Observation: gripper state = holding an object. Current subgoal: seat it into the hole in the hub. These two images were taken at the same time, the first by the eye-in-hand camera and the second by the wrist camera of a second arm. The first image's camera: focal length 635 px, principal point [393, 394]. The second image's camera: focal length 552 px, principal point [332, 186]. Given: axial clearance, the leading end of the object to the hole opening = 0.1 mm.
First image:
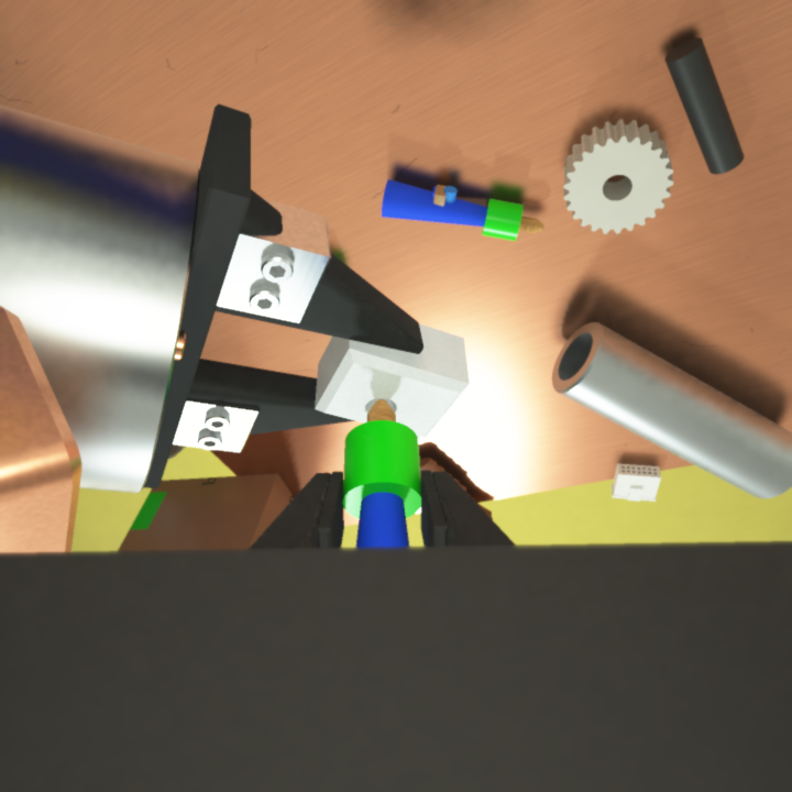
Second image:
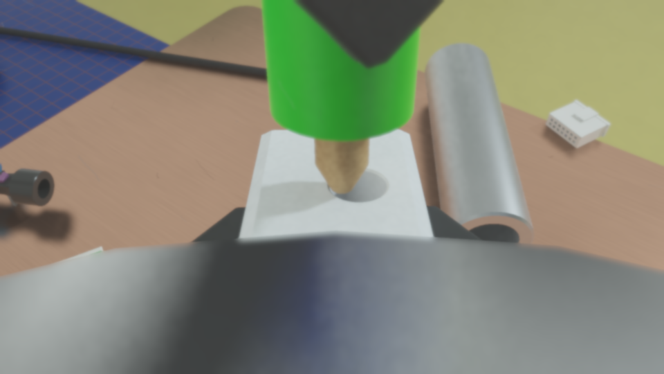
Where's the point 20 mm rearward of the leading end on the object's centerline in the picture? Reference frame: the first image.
[382, 480]
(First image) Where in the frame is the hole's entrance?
[381, 408]
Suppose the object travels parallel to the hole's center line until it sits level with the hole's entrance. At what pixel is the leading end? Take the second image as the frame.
[341, 188]
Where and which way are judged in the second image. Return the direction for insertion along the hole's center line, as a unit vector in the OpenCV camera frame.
[0.01, 0.82, 0.57]
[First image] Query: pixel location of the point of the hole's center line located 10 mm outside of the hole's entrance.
[381, 445]
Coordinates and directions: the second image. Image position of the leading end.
[341, 187]
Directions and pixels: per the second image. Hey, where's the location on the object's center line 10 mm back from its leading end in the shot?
[341, 111]
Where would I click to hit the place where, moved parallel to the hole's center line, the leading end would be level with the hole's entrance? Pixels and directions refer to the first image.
[381, 402]
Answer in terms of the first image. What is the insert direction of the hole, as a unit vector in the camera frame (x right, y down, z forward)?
[-0.02, -0.77, 0.64]
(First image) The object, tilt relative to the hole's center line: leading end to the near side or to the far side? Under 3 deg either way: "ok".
ok
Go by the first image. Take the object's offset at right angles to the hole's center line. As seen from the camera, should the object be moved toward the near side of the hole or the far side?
far
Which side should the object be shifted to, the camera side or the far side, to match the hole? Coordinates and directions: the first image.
The far side, 2.2 mm.
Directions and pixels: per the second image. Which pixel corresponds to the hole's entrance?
[358, 184]
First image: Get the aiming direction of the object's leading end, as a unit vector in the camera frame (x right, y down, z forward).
[-0.02, -0.77, 0.64]
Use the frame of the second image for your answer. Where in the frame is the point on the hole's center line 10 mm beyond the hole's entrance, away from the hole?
[359, 109]
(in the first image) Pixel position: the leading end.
[381, 403]
